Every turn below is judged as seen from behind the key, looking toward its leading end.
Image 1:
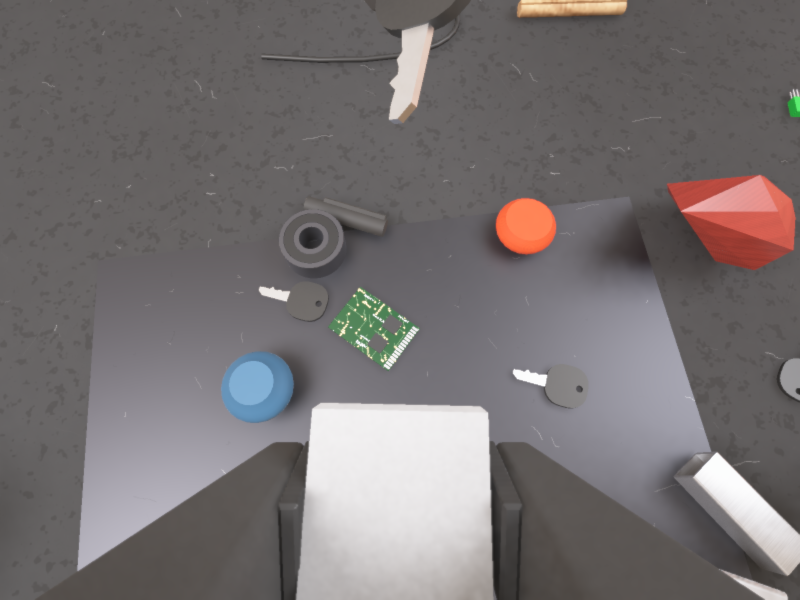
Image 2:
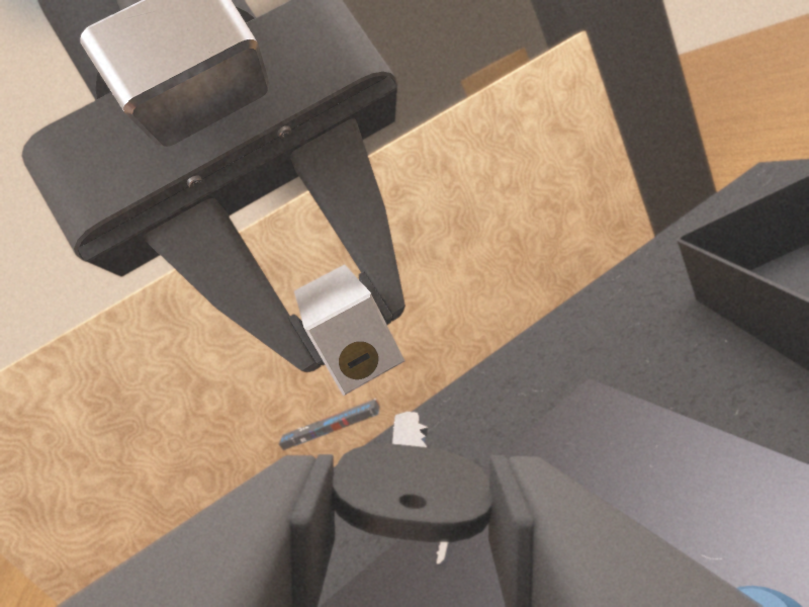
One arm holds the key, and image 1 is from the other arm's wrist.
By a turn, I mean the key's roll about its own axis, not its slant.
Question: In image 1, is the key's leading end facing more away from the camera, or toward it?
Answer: Toward
